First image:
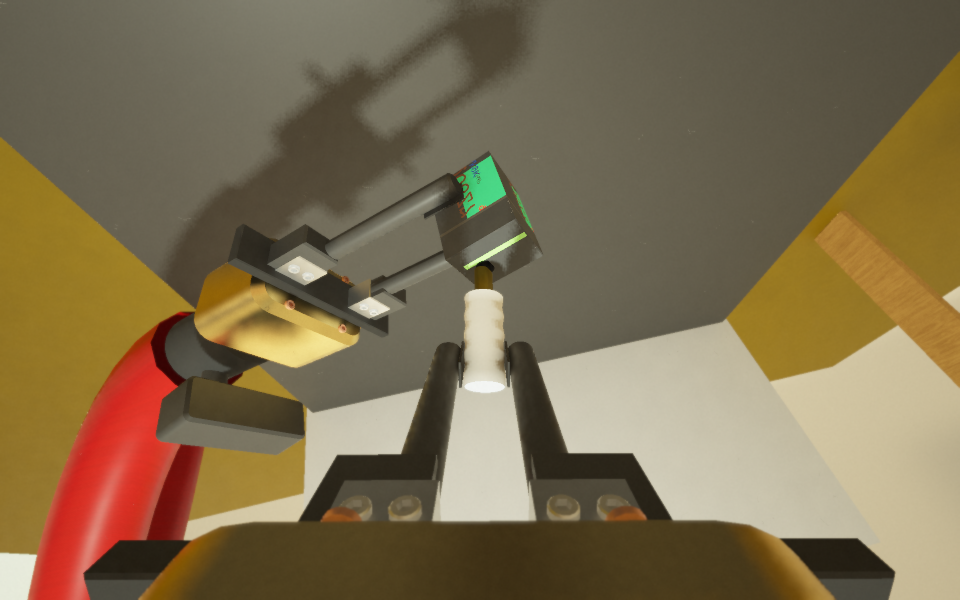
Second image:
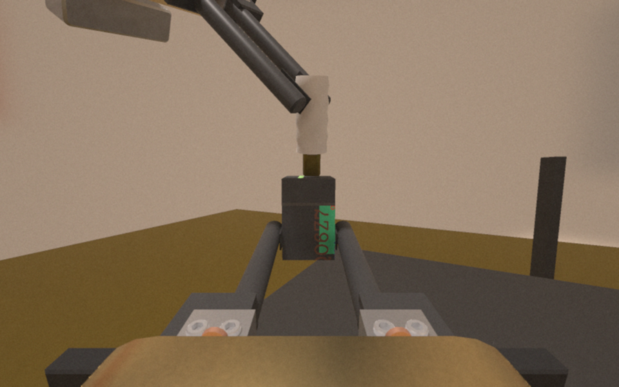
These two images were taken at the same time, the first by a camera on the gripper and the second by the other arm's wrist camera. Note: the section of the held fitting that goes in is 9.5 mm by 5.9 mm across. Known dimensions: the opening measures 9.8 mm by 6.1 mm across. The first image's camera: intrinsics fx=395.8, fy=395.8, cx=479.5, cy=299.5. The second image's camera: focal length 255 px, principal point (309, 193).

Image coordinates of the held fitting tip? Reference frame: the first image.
(483, 271)

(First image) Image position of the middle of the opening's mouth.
(485, 267)

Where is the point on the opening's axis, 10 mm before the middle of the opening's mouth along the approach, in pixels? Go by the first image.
(491, 285)

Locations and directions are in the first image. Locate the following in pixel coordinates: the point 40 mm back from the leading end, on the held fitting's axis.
(484, 363)

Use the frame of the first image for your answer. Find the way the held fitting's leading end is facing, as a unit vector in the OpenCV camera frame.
[0.00, -0.89, 0.46]

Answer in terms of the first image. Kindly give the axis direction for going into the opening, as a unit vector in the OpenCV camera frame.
[-0.22, -0.80, 0.56]

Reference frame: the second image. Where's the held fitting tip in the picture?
(311, 174)

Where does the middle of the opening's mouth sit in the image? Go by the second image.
(311, 177)

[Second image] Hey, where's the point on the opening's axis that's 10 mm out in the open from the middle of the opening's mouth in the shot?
(311, 159)

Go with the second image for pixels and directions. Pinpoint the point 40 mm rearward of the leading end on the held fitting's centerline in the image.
(312, 96)

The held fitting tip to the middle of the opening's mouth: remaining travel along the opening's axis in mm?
1 mm

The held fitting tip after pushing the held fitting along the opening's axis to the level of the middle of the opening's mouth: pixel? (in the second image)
(311, 177)

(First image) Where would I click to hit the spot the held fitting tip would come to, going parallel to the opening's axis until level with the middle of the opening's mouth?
(482, 269)

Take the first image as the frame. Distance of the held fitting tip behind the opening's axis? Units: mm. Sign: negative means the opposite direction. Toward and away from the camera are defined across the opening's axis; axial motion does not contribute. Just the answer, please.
1

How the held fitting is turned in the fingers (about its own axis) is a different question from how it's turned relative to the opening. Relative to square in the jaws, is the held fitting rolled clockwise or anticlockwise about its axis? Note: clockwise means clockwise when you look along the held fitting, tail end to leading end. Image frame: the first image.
anticlockwise

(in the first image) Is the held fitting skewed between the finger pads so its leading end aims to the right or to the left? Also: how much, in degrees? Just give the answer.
0°

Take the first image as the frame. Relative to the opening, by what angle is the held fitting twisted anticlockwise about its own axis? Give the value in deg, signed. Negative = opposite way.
-3

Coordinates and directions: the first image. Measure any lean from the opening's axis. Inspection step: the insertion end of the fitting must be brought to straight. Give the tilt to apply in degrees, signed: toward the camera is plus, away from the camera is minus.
-5°

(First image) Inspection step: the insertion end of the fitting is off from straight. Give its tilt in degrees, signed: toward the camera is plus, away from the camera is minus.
5°

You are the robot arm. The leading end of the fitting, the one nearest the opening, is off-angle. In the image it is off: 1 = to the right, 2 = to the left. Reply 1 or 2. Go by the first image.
1

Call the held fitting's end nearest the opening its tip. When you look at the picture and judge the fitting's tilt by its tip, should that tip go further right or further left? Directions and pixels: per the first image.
The tip should go further left.
